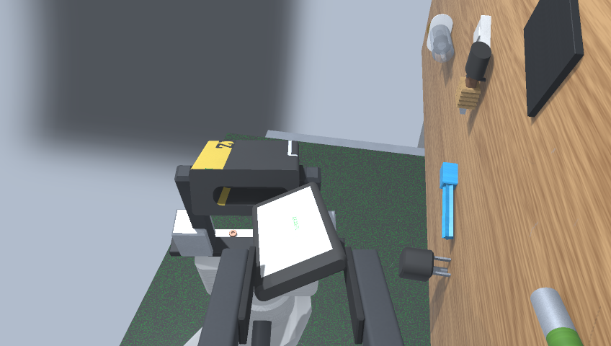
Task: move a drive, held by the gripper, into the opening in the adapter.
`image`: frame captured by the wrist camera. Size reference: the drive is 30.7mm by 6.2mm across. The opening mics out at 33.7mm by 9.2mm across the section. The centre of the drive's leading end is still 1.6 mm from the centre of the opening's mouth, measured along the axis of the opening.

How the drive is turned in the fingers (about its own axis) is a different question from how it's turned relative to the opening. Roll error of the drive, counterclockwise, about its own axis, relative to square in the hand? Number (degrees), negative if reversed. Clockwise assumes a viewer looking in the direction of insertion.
22
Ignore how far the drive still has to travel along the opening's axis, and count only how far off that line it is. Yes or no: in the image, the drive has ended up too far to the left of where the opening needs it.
No
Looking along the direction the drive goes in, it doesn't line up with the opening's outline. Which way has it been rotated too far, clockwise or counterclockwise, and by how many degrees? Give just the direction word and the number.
counterclockwise 22
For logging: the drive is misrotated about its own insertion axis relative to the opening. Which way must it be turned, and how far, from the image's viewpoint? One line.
clockwise 22 degrees
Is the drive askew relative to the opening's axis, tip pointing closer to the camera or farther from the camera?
Farther
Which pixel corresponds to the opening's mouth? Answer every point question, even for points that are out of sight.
(251, 196)
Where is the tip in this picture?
(285, 198)
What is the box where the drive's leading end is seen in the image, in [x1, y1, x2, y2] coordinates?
[255, 184, 315, 212]
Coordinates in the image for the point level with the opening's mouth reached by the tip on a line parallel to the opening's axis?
(285, 196)
